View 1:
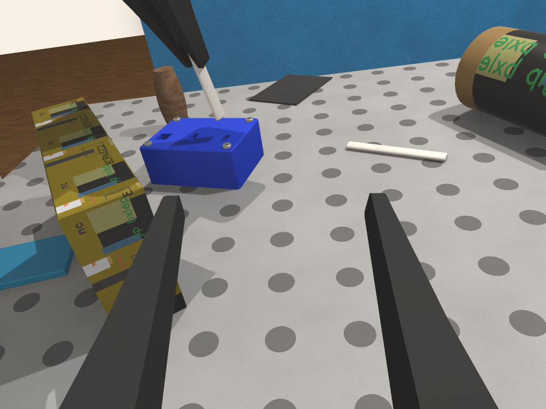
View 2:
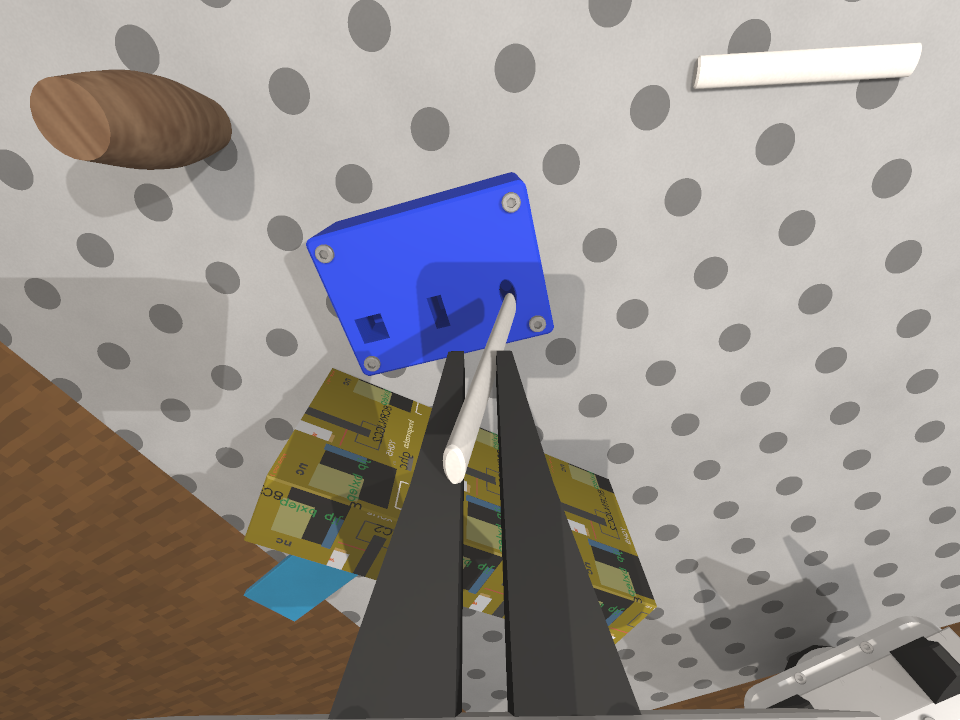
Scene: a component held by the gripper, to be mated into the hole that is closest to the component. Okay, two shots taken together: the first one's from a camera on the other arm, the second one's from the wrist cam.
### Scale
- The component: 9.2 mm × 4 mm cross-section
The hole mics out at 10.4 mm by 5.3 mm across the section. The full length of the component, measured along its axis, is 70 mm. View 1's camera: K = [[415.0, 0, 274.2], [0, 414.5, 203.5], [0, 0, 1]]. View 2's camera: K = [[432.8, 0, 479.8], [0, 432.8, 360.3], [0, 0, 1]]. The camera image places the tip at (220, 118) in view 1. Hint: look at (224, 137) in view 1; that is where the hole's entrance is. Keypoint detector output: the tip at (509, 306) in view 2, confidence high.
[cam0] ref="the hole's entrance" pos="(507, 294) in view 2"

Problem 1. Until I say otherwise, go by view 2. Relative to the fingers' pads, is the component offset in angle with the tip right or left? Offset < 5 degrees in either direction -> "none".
Right
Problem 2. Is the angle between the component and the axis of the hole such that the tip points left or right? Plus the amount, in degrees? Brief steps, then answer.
Tip at (509, 306)
50 mm back along its center line: (477, 399)
If it were straight, that would be at (525, 392)
The difference has a component of 49.3 px left
At about 4.79 px/mm, that's 49.3 / 4.79 = 10.3 mm
Its back end leans asin(10.3 / 50) = 12° that way, so its tip points right
=> 12 degrees right
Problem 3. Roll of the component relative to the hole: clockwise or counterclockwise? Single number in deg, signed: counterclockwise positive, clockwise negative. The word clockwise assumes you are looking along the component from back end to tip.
-14
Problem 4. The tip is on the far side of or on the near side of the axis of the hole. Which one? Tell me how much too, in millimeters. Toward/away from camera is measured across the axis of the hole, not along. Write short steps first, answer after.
View 2: tip at (509, 306), hole at (507, 294)
View 1: tip at (220, 118), hole at (224, 137)
Let g be the gap along the axis, d the offset away from view 2's camera, and s the offset to the right in view 2
s ≈ 0.0 mm
In view 2 it looks 3.6 mm out along the axis: 0.34 g + 0.94 d = 3.6
In view 1 it looks 13.1 mm out along the axis: 0.92 g - 0.34 d - 0.21 s = 13.1
Solving: g = 13.8 mm, d = -1.2 mm
=> 1.2 mm to the near side
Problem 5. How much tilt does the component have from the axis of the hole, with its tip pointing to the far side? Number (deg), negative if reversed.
0
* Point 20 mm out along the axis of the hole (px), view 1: (218, 110)
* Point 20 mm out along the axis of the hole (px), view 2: (511, 317)
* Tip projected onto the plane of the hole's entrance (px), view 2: (506, 291)
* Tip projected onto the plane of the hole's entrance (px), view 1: (225, 137)
